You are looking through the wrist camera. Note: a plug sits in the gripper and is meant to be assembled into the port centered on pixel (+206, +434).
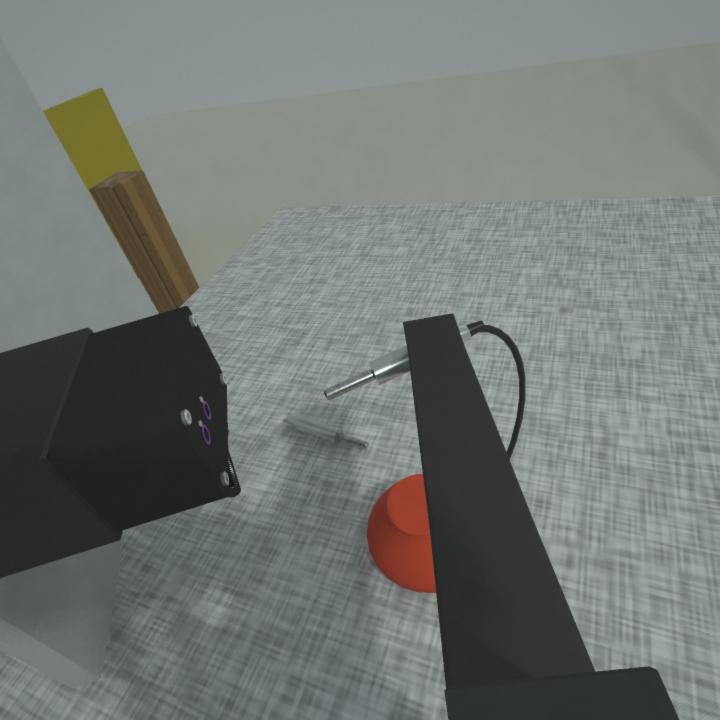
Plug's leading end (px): (325, 395)
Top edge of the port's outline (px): (204, 427)
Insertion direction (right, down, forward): [-0.96, 0.29, -0.05]
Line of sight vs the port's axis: 74°
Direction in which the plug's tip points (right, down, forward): [-0.91, 0.41, -0.06]
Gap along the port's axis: 38 mm
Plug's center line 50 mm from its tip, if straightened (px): (465, 352)
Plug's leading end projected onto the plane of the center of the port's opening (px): (215, 429)
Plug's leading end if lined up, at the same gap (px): (324, 398)

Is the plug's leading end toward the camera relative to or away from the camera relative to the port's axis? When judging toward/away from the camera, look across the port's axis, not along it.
Away

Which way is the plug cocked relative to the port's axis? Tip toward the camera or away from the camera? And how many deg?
0°

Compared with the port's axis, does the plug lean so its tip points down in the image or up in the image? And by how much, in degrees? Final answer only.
Down, 7°

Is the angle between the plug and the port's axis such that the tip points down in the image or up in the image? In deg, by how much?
Down, 7°
